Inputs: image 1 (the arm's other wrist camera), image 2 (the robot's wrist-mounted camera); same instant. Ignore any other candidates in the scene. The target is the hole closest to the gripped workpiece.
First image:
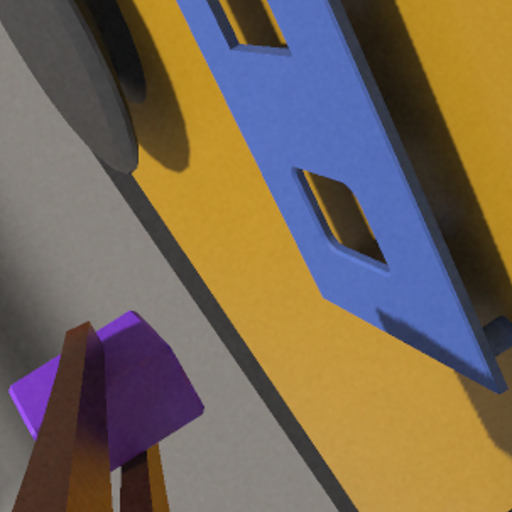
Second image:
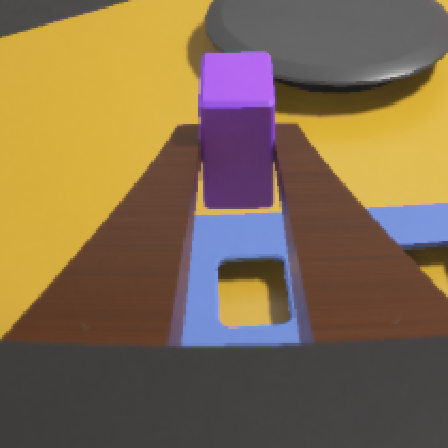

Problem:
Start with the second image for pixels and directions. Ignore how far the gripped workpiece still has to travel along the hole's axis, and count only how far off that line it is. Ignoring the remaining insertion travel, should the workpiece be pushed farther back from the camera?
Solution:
Yes.
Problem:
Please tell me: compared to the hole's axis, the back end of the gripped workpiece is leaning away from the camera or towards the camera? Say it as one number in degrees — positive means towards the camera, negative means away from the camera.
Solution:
-1
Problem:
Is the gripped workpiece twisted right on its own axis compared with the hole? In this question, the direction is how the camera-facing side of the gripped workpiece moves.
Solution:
no
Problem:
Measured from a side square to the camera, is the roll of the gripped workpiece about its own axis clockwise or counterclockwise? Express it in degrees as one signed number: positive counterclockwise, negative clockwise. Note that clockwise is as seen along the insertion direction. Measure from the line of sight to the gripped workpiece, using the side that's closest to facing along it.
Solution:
0
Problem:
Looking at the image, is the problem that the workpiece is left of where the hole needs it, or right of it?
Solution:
It's left of it.
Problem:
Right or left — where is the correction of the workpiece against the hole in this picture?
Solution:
Right
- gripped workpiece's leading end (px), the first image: (169, 358)
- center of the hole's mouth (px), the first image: (338, 220)
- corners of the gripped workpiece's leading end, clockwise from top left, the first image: (135, 310), (170, 346), (205, 408), (168, 368)
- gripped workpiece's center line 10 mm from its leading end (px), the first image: (119, 389)
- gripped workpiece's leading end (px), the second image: (238, 180)
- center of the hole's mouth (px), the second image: (252, 288)
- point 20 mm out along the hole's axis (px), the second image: (252, 230)
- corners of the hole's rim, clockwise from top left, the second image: (216, 257), (282, 254), (292, 322), (219, 325)
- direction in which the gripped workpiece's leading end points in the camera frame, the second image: [0.01, 0.86, 0.51]
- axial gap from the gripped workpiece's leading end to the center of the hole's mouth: 0.0372 m
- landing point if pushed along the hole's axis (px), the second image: (240, 297)
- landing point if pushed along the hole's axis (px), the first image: (353, 239)
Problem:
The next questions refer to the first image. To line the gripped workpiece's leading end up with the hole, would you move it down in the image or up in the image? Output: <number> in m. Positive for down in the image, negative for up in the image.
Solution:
-0.0041
